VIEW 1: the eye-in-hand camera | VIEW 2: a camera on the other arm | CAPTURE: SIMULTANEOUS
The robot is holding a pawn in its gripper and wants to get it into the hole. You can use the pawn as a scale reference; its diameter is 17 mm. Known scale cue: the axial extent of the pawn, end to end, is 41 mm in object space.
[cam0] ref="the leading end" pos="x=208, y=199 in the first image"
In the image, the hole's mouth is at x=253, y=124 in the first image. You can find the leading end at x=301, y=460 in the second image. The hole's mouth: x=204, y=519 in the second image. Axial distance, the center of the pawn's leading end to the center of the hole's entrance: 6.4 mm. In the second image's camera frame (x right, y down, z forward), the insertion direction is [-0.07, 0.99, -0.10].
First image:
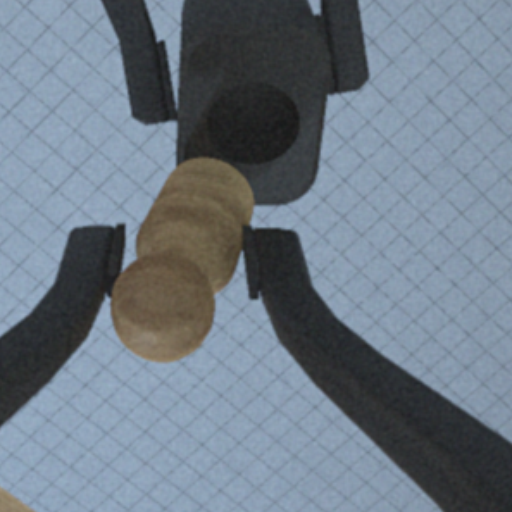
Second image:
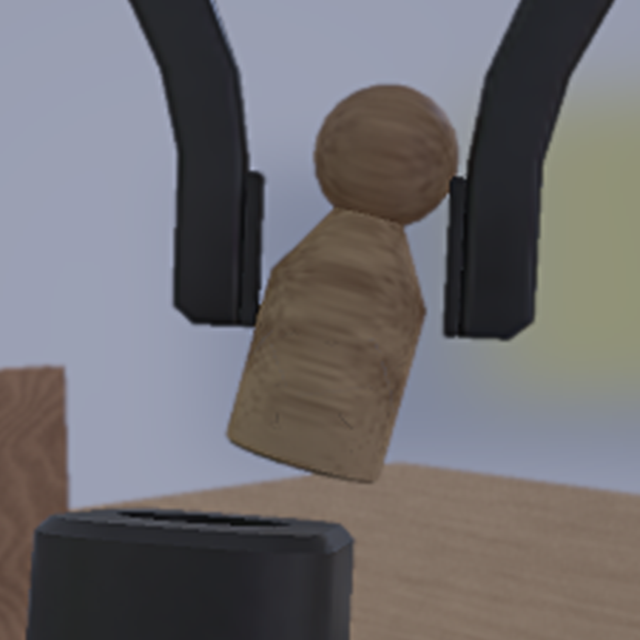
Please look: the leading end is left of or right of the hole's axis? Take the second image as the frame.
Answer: right

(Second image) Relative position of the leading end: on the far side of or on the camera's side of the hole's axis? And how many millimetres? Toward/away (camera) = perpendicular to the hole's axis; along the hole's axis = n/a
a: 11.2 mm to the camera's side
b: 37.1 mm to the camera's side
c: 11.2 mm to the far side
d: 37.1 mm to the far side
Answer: c

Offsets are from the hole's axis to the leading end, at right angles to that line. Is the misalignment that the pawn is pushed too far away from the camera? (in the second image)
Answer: Yes

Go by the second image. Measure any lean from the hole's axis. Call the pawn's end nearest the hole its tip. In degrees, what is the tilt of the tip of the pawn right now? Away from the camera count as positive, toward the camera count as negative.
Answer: +7.8°

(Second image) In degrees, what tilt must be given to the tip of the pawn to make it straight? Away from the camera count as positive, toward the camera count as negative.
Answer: -7.8°

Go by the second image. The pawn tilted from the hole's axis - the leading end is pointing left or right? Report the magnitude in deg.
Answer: left, 12.0°

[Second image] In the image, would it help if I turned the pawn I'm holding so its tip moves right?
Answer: Yes

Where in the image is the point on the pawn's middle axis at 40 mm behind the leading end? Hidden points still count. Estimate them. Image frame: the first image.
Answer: x=150, y=334

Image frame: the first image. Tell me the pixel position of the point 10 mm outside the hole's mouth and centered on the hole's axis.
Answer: x=257, y=152

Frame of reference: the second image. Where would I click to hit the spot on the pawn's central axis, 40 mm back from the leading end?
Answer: x=403, y=95

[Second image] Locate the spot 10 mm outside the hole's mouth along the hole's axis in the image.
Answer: x=210, y=417

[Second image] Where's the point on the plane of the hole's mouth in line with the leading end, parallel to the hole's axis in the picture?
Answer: x=297, y=520

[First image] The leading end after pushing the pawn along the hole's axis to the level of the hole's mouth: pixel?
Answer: x=207, y=180
